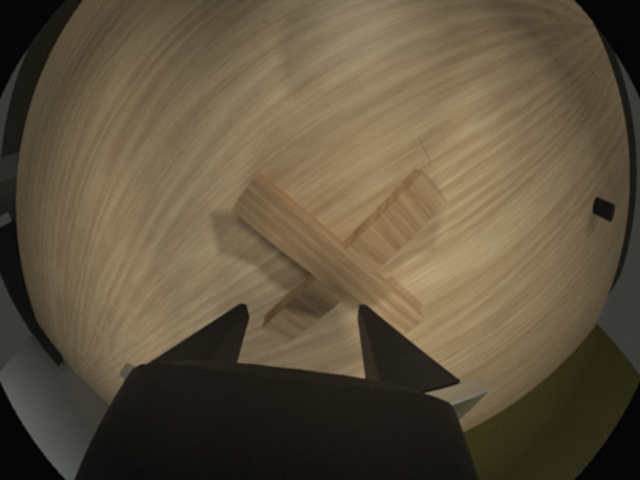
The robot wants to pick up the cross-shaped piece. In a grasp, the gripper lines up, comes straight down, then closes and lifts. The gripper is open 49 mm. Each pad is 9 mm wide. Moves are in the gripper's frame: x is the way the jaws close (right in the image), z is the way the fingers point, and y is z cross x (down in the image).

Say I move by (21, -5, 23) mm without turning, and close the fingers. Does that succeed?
Yes
